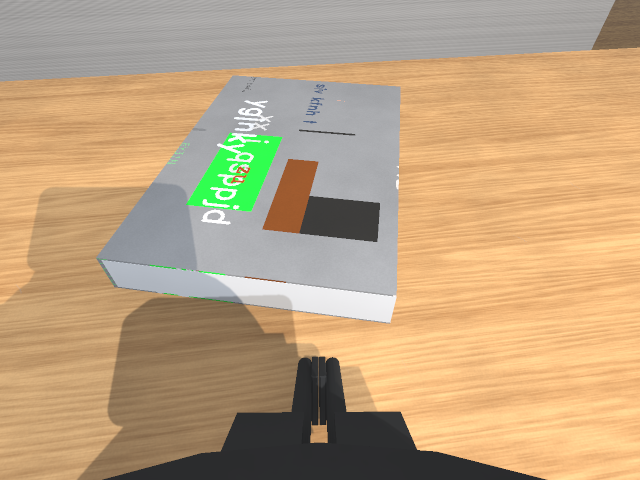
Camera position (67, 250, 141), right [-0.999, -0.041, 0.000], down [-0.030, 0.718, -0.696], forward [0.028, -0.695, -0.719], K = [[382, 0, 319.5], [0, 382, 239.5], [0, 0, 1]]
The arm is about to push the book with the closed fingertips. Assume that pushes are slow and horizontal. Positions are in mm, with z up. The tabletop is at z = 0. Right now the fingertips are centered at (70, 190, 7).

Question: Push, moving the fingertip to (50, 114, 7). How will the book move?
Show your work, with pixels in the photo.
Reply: The push goes from (318, 377) to (365, 232).
In the photo, it goes mostly up.
The center of mass is at (289, 164).
The push's line passes right of the center of mass.
Pushing up, right of the center of mass, turns it counterclockwise.
Answer: It slides, and turns counterclockwise by about 15° (seen from above).
